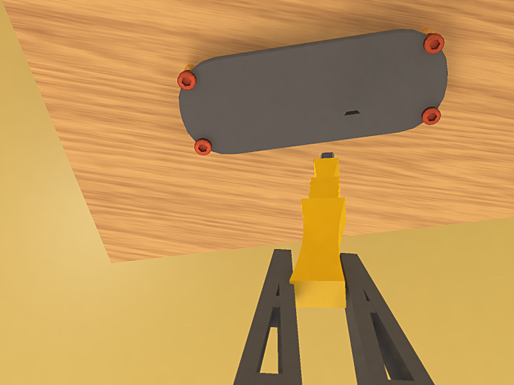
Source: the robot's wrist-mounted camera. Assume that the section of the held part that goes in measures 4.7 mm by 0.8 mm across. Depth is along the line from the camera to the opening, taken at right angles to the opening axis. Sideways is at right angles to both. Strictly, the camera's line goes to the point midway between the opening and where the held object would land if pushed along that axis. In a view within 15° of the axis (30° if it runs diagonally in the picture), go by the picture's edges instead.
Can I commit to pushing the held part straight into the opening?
Not yet. Tilt the held part's rear end 7.9 deg to the right, pivoting on its tip. Move the held part 12.2 mm to the right and 5.0 mm nearer to the camera. Then slide it straight in.
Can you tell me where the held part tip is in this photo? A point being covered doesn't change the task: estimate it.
(327, 153)
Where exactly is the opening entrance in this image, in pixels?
(352, 112)
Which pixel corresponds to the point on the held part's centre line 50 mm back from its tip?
(321, 246)
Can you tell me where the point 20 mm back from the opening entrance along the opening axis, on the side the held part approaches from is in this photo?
(361, 136)
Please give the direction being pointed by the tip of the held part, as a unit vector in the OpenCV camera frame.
[0.15, -0.55, 0.82]
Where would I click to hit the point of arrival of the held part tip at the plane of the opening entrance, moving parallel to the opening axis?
(323, 135)
